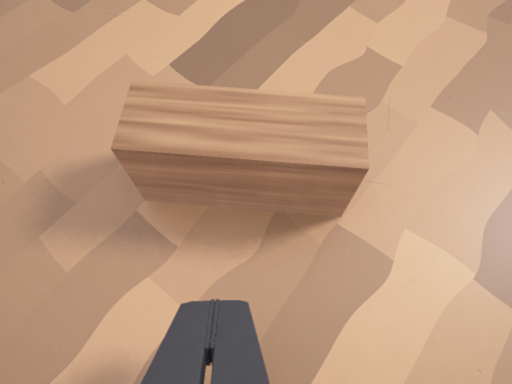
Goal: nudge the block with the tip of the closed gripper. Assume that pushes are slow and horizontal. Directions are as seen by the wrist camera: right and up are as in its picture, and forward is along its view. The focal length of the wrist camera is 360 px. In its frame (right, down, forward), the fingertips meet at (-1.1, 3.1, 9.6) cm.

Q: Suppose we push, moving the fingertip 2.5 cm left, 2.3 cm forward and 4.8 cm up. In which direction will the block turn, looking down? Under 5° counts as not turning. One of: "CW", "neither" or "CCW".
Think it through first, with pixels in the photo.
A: The push goes from (215, 307) to (148, 140).
In the photo, it goes mostly up.
The center of mass is at (244, 154). Projected to the push's height, it's at (243, 135).
The push's line passes left of the center of mass.
Pushing up, left of the center of mass, turns it clockwise.
Answer: CW

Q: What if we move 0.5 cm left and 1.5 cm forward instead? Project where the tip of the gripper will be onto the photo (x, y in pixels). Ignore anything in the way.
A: (206, 291)

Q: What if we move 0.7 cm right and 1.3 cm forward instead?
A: (245, 293)

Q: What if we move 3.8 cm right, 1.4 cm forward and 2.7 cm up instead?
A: (344, 203)

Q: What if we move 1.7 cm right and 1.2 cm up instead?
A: (280, 261)

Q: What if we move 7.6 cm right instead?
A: (503, 307)

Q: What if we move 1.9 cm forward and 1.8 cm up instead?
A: (222, 230)

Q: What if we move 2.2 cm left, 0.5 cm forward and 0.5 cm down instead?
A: (140, 319)
